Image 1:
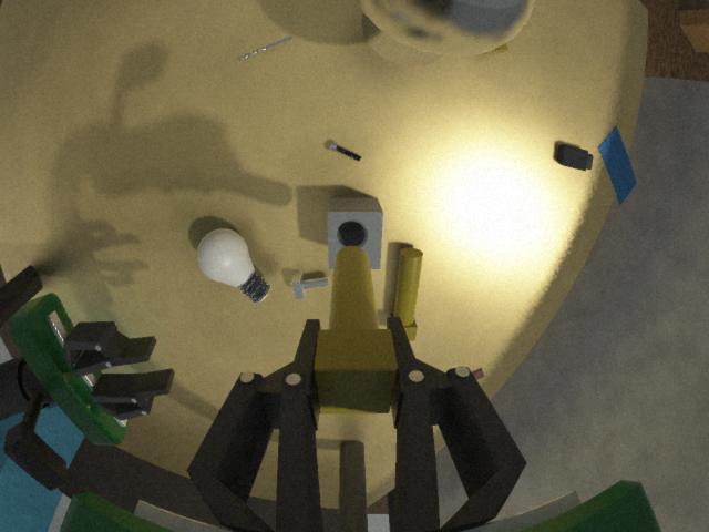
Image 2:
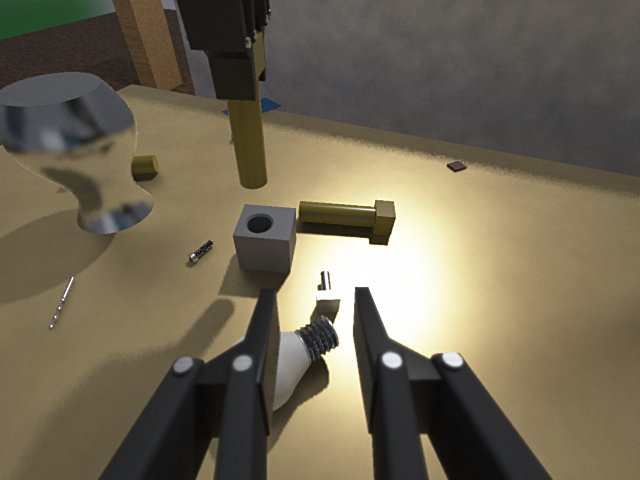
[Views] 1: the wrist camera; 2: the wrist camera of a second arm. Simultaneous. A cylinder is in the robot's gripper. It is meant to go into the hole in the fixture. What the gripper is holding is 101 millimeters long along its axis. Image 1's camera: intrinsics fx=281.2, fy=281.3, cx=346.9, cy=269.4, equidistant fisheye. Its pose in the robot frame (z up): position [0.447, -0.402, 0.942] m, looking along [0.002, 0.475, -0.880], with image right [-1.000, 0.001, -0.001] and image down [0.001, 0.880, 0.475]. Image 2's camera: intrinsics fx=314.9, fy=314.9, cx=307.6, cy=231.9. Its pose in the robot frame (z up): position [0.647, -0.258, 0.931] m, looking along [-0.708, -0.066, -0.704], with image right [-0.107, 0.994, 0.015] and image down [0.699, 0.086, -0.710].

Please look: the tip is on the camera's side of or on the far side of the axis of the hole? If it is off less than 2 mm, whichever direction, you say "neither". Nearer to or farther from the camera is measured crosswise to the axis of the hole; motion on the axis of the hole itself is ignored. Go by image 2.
neither
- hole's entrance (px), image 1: [351, 235]
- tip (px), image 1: [351, 261]
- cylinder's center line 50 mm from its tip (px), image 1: [353, 308]
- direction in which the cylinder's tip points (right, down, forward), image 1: [0.00, -0.47, 0.88]
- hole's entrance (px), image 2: [259, 222]
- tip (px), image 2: [253, 180]
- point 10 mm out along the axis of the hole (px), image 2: [257, 214]
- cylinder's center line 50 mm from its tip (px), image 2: [246, 120]
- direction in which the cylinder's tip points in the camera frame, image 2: [-0.02, 0.71, 0.70]
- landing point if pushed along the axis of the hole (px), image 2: [259, 223]
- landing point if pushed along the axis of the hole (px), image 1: [351, 235]

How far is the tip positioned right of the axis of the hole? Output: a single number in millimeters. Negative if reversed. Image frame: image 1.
0
